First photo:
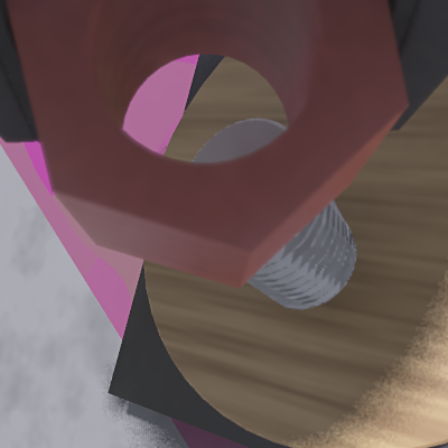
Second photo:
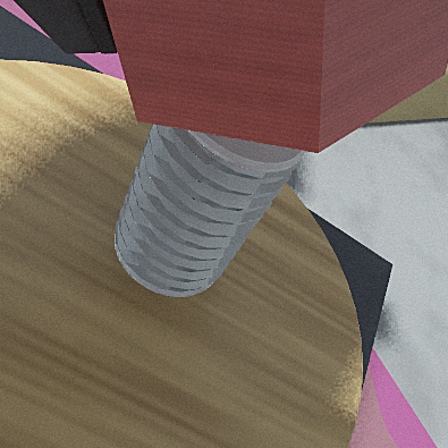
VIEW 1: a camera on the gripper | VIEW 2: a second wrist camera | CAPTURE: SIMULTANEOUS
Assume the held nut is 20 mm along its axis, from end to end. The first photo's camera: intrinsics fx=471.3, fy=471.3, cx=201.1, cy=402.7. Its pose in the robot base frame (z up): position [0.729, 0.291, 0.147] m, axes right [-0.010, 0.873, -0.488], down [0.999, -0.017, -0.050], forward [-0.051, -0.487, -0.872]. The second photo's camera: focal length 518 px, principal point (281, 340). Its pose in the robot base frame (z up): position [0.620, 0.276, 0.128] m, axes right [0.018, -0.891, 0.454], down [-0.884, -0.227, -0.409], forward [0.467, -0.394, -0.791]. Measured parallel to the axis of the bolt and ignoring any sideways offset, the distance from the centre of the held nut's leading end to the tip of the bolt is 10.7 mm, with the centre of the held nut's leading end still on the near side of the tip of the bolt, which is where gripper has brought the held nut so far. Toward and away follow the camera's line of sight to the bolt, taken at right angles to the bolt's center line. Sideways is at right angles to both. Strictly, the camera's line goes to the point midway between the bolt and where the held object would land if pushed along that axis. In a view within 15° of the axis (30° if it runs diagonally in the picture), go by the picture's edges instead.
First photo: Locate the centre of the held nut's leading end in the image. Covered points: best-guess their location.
(205, 140)
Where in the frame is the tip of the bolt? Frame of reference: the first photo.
(236, 186)
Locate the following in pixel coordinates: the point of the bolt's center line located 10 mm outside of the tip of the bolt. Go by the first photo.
(208, 155)
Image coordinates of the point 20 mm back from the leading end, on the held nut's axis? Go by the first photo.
(204, 44)
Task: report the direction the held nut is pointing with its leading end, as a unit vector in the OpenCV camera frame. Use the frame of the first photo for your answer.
[0.01, -0.05, 1.00]
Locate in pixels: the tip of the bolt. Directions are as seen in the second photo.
(245, 105)
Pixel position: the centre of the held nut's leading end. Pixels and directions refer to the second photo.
(276, 53)
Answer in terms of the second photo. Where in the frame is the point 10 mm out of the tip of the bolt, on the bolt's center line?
(274, 48)
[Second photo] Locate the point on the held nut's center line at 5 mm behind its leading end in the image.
(275, 12)
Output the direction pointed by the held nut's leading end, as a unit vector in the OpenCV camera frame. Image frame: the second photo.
[0.02, 0.55, 0.83]
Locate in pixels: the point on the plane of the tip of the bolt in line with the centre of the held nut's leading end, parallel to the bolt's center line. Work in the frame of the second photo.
(244, 113)
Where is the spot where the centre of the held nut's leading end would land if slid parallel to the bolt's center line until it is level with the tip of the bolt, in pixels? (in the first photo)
(236, 175)
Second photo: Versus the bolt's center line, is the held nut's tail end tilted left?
yes
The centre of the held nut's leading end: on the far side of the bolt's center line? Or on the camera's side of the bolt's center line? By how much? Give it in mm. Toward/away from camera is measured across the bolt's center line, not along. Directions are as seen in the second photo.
camera's side, 1.8 mm
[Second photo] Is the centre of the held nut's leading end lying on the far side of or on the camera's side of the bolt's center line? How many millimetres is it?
camera's side, 1.8 mm
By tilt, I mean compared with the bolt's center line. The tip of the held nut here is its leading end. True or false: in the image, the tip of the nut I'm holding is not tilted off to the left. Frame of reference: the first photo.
False
